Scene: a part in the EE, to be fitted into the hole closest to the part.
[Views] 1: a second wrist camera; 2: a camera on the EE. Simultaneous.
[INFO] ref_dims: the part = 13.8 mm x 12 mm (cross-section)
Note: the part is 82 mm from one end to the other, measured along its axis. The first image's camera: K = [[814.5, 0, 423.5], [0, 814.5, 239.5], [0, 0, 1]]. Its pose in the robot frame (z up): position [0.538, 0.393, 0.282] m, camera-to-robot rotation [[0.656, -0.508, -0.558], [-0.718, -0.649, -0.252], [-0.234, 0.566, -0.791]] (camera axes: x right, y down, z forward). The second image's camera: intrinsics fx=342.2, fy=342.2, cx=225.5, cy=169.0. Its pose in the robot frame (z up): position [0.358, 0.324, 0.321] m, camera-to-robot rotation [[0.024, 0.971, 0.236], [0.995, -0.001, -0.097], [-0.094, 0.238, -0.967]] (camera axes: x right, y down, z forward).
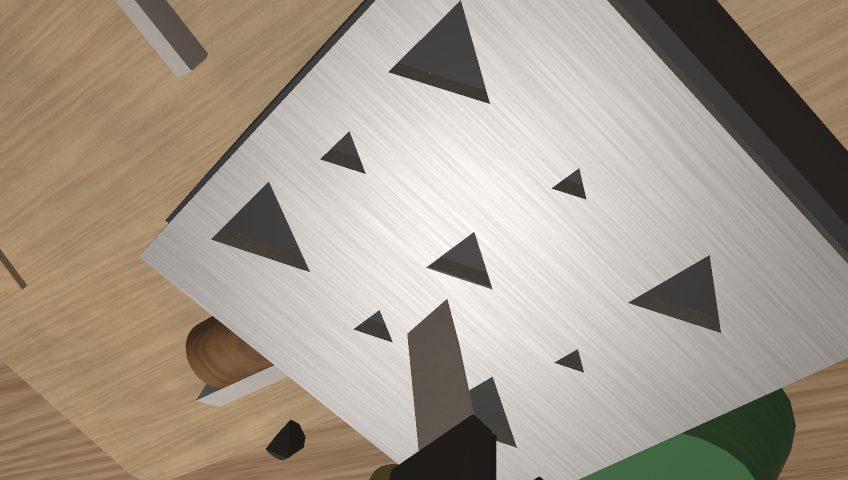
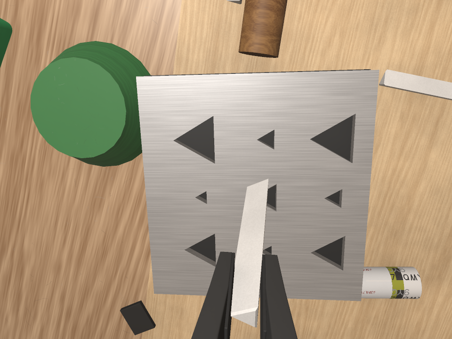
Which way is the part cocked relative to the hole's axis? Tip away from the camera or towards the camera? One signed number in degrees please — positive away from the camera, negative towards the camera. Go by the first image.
17
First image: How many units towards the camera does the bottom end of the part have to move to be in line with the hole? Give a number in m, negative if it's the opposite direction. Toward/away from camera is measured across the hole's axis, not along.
0.0116
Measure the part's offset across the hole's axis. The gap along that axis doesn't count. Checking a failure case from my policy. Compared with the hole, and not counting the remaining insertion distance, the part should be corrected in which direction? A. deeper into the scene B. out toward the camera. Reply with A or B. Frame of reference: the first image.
B
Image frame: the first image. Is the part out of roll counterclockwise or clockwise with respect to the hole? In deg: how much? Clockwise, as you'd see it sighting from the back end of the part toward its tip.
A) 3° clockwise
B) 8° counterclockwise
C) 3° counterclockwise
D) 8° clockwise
A
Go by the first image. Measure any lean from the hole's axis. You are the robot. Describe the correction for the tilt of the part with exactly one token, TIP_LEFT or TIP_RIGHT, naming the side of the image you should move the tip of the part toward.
TIP_RIGHT
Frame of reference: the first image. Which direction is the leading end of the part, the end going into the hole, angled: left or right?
left
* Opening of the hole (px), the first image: [464, 263]
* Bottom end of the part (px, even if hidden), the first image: [437, 324]
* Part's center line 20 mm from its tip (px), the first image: [445, 366]
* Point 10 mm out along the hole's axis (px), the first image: [456, 287]
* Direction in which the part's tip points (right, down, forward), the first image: [-0.07, -0.39, 0.92]
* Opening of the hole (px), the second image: [268, 198]
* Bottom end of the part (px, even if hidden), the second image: [261, 186]
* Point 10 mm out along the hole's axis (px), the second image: [268, 203]
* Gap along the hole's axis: 0.0122 m
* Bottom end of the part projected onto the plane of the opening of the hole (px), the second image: [260, 181]
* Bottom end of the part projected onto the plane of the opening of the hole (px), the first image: [448, 294]
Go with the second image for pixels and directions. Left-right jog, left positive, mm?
-3.9 mm
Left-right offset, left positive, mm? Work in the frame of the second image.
3.9 mm
